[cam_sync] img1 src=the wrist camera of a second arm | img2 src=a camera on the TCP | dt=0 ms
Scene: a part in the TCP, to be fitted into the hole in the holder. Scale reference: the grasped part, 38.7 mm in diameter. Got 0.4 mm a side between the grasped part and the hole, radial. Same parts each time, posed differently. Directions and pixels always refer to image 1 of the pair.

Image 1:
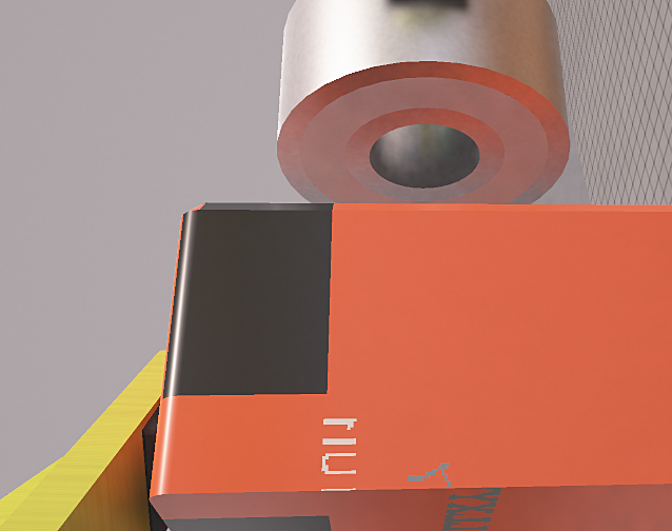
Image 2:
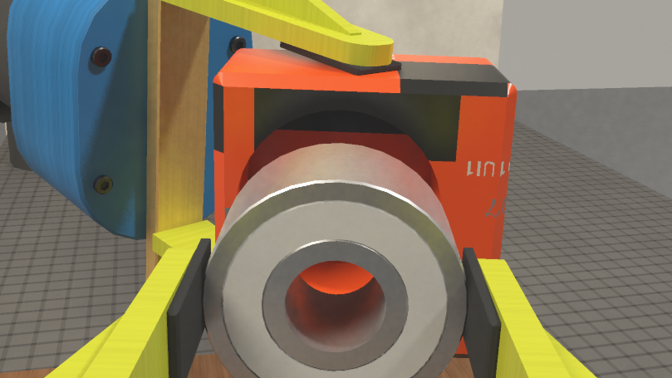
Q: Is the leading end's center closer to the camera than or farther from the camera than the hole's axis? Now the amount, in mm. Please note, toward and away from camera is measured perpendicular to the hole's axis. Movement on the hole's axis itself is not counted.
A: 0.0 mm

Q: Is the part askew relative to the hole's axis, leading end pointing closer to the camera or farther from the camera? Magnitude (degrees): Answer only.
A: 0°

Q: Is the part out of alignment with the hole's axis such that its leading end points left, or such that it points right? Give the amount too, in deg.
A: 0°

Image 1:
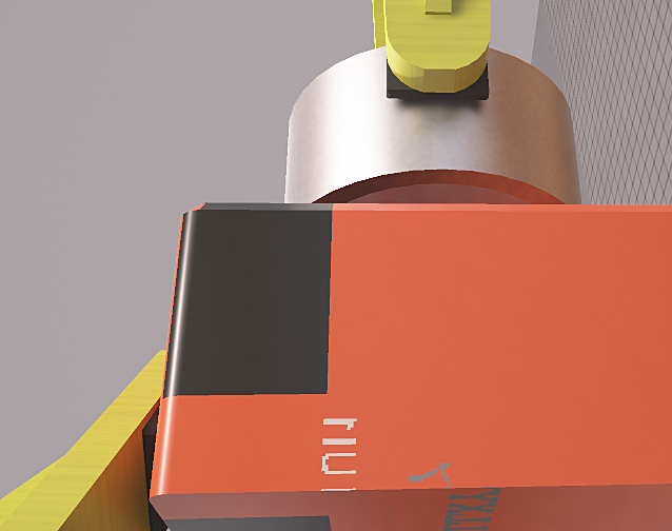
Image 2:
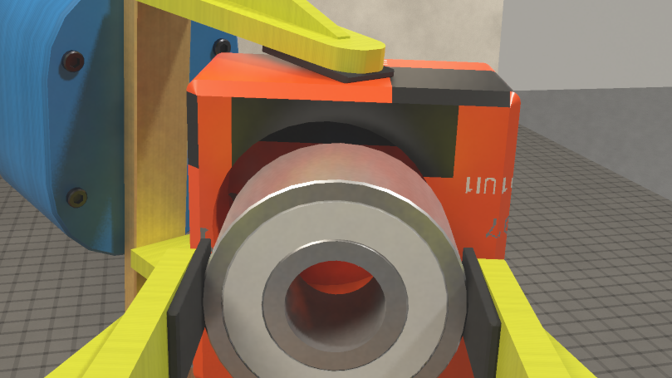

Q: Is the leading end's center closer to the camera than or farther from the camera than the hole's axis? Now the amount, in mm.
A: farther, 2.3 mm

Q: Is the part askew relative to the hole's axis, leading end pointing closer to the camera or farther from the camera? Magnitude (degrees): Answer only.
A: 0°

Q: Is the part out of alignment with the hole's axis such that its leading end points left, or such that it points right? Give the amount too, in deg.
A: 0°

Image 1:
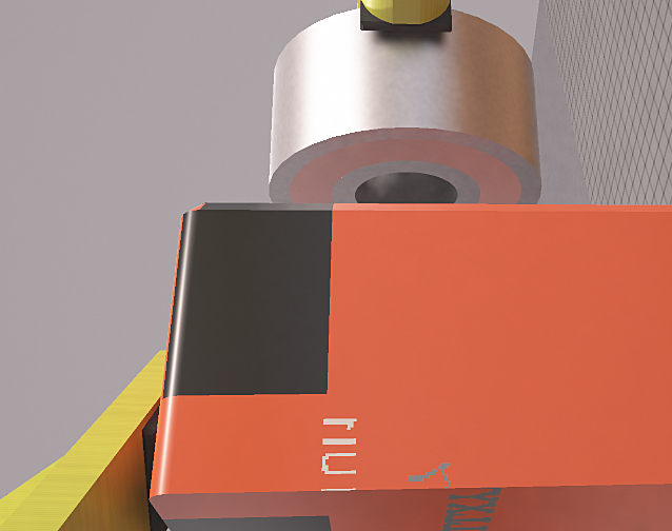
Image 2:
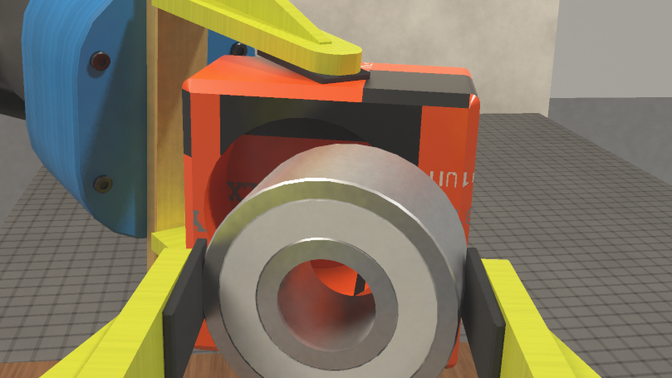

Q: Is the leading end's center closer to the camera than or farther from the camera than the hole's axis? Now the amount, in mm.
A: farther, 11.3 mm

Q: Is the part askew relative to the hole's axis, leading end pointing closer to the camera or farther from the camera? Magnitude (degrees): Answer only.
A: farther, 7°

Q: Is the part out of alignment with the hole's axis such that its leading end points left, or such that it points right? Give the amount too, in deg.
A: 0°

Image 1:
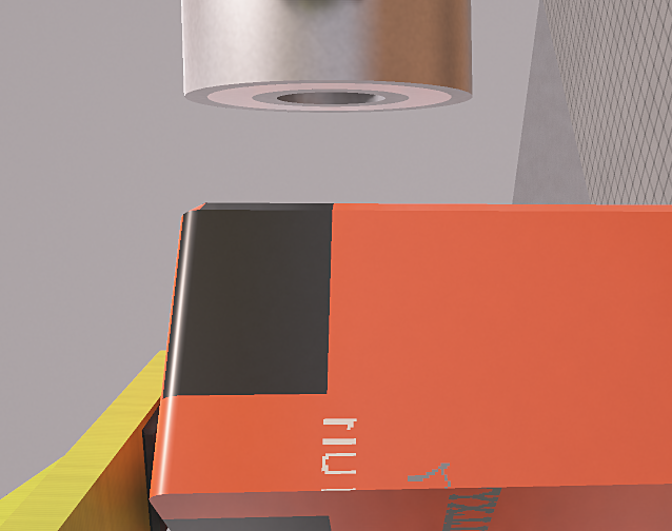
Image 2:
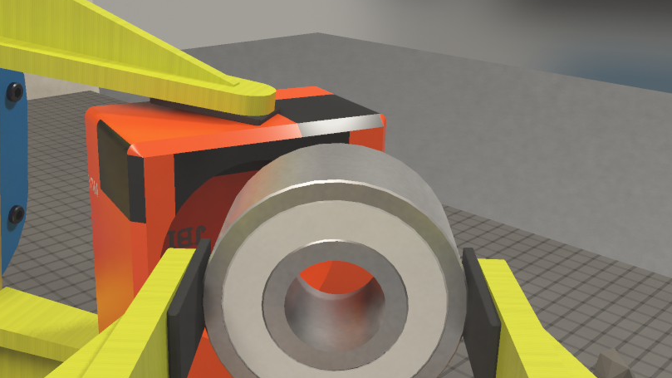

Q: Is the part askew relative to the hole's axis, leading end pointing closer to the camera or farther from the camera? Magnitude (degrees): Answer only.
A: farther, 32°

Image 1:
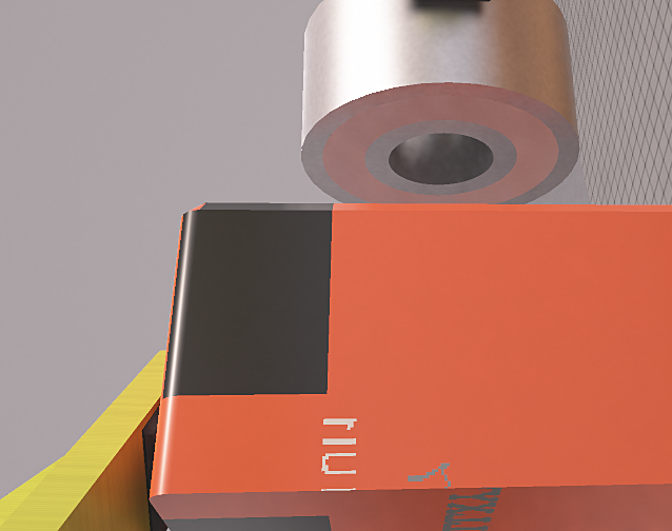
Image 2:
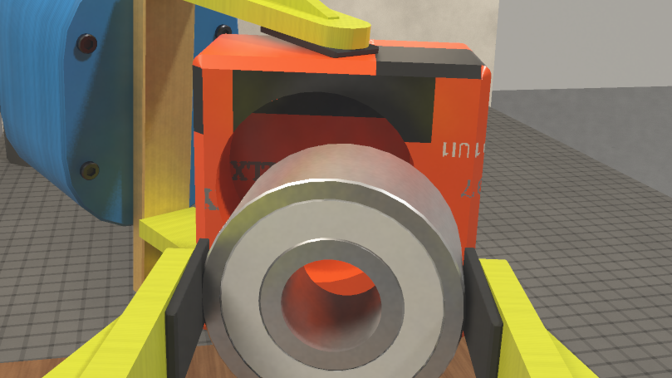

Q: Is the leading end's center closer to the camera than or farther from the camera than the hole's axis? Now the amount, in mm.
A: farther, 5.9 mm

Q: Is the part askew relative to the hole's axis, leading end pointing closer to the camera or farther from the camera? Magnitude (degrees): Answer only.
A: farther, 6°

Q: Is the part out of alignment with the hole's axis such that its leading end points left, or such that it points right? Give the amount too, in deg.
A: 0°

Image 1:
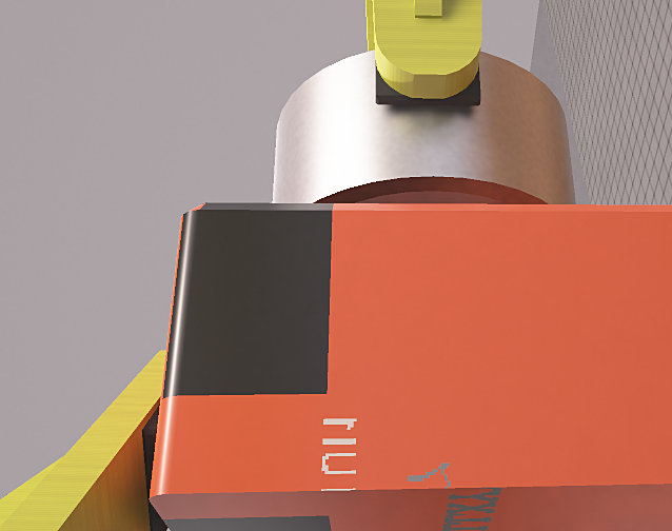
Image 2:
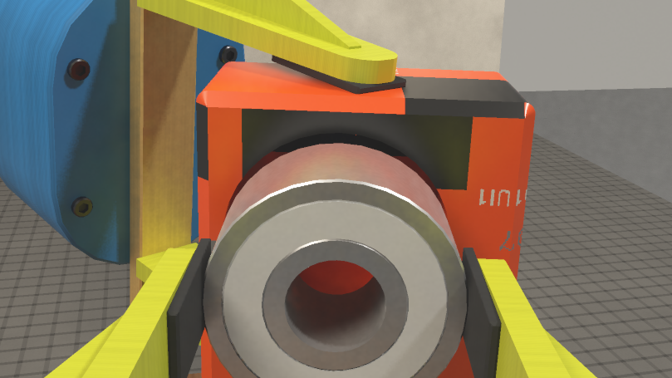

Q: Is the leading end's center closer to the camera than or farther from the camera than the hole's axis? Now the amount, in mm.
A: farther, 0.1 mm

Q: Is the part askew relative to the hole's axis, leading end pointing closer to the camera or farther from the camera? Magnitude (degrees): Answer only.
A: 0°

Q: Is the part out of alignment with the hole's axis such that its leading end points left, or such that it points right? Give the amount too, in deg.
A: 0°
